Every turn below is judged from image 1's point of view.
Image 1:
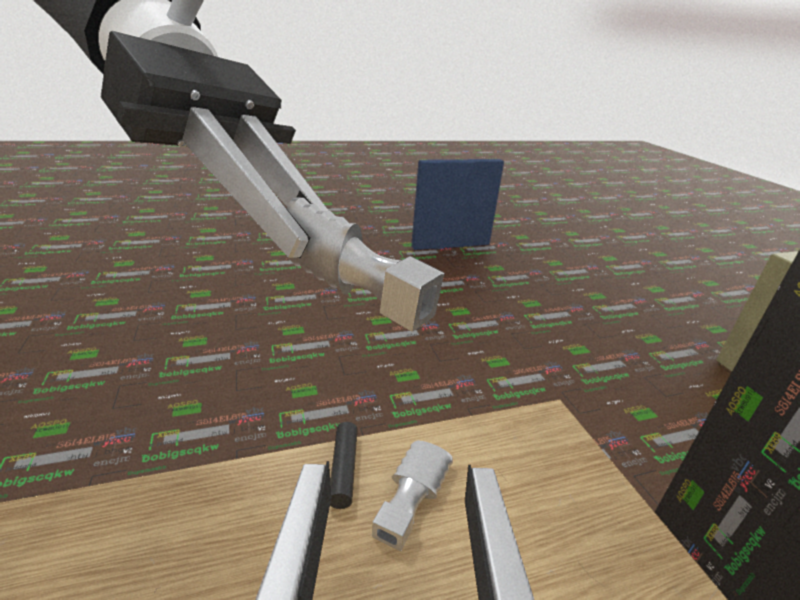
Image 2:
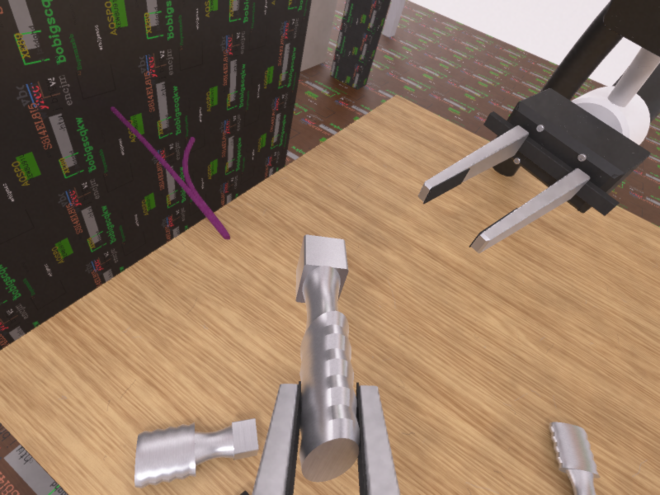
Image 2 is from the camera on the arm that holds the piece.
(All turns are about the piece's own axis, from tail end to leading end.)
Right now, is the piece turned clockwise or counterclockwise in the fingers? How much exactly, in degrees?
counterclockwise, 12 degrees
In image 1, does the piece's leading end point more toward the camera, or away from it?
toward
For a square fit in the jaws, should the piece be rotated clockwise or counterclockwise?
clockwise
